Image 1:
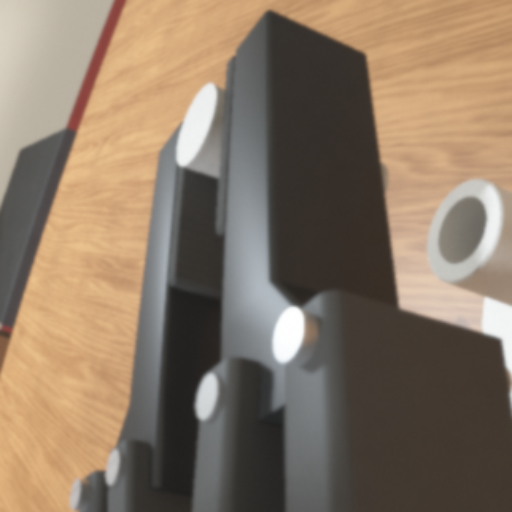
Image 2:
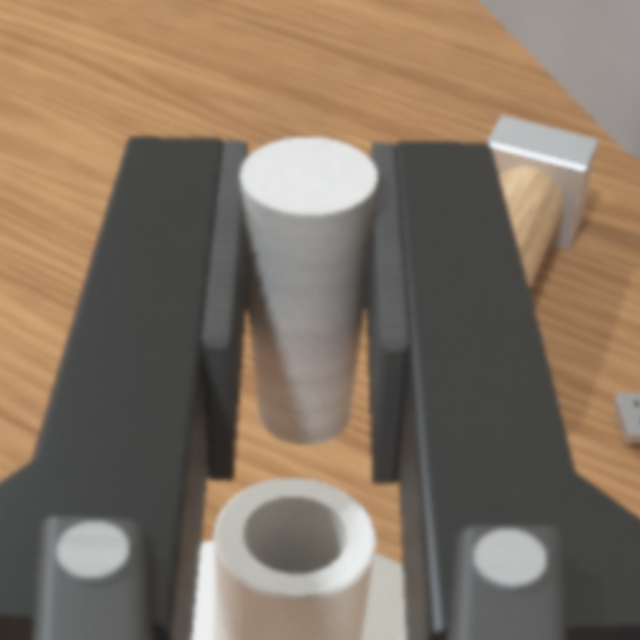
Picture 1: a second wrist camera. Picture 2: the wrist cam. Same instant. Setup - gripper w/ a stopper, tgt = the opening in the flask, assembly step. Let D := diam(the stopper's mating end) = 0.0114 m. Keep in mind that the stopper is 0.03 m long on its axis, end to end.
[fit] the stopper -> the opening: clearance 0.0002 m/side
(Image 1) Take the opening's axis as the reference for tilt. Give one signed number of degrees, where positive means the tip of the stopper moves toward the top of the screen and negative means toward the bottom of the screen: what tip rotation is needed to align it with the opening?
-2
